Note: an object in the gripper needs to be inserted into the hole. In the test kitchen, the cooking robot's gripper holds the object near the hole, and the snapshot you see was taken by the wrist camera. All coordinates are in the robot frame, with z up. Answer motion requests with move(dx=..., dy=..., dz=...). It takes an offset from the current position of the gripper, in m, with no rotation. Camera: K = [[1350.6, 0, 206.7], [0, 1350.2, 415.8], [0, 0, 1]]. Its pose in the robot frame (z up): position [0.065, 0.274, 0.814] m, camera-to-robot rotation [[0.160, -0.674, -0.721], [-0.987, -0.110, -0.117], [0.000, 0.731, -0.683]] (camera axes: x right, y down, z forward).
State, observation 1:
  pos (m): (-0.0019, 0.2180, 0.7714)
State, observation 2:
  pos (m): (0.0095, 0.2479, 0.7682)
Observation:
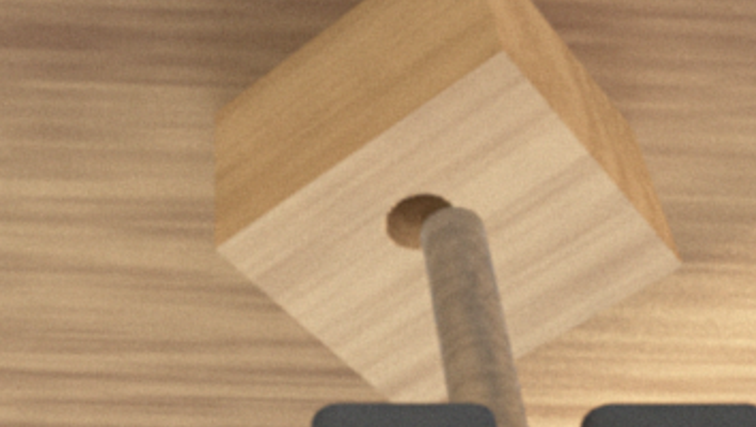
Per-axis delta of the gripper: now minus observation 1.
(0.0114, 0.0299, -0.0032)

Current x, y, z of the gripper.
(0.0095, 0.2479, 0.7682)

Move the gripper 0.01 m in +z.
move(dx=0.0000, dy=0.0000, dz=0.0100)

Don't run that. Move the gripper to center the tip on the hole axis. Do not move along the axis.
move(dx=-0.0067, dy=-0.0007, dz=0.0000)
